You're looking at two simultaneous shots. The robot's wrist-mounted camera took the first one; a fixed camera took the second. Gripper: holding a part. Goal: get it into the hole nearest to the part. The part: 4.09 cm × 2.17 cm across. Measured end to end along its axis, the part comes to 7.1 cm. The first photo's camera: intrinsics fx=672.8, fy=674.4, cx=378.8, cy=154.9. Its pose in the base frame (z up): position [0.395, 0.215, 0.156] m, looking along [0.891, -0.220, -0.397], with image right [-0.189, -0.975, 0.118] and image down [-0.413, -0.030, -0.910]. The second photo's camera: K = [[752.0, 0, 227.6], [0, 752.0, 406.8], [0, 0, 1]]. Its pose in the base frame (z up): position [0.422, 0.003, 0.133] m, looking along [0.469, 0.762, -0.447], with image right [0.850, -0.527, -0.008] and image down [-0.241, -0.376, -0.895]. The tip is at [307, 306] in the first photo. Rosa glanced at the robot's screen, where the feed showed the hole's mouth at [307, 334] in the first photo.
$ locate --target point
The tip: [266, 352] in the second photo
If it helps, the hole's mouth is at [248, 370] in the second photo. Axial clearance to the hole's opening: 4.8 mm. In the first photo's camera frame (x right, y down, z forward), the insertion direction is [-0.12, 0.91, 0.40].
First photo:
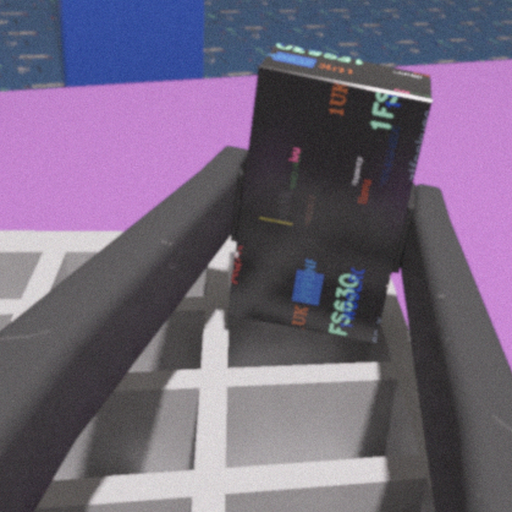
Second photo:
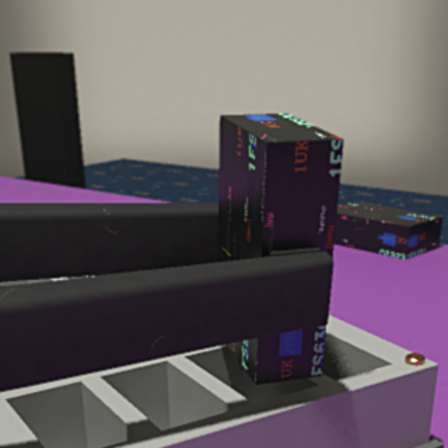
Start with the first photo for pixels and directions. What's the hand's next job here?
Swing the part's top 4.2 deg left, pivoting on its tip. Roll it 14.1 deg counterclockwise, as seen from its top. Move the part 6.7 mm toward the camera. Then slide it straight in.
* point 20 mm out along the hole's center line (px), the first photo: [313, 274]
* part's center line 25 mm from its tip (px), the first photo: [321, 230]
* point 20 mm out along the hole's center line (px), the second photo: [248, 312]
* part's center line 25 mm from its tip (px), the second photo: [269, 280]
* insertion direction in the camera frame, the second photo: [0.01, 0.89, 0.45]
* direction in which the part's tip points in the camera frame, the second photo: [-0.02, 0.86, 0.50]
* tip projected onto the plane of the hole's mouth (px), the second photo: [265, 366]
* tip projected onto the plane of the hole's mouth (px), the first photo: [306, 319]
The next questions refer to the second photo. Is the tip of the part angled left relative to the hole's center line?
yes
